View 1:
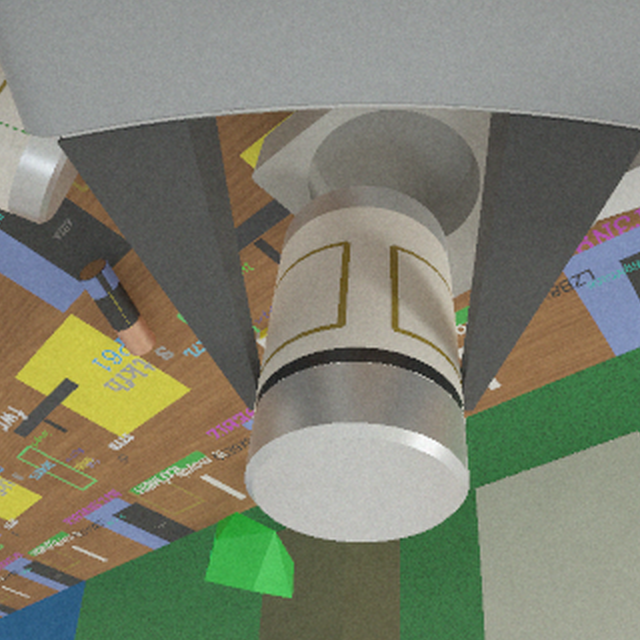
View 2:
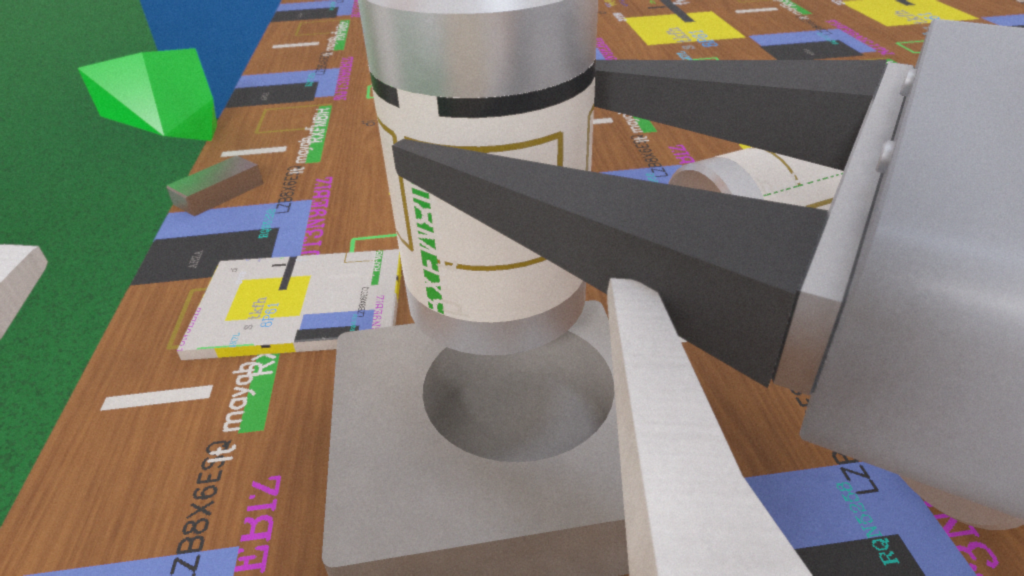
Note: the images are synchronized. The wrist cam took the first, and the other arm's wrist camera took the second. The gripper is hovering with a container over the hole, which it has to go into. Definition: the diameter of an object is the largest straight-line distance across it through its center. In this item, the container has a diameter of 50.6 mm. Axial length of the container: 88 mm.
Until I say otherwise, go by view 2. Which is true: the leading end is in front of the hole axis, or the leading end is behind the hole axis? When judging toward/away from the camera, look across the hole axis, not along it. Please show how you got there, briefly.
View 2: leading end at [497, 299], hole at [518, 383]
View 1: leading end at [365, 249], hole at [394, 185]
Let g be the gap along the axis, d the offset away from view 2's camera, and s the offset to the right in view 2
s ≈ -4.8 mm
In view 2 it looks 24.4 mm out along the axis: 0.69 g + 0.72 d + 0.01 s = 24.4
In view 1 it looks -9.5 mm across the axis (right is positive): -0.86 d - 0.51 s = -9.5
Solving: g = 20.9 mm, d = 13.9 mm
So: Behind
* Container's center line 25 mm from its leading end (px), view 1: [363, 302]
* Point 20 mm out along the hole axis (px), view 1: [395, 219]
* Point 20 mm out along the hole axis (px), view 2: [516, 332]
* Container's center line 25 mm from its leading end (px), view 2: [493, 226]
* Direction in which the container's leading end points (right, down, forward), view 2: [0.03, 0.79, 0.61]
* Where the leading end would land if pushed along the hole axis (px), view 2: [500, 352]
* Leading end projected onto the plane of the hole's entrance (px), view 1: [366, 213]
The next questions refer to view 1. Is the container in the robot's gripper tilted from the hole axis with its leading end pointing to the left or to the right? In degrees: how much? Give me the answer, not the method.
0 deg
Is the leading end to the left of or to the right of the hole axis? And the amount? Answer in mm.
9.0 mm left
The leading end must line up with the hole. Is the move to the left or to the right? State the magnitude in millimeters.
9.0 mm right
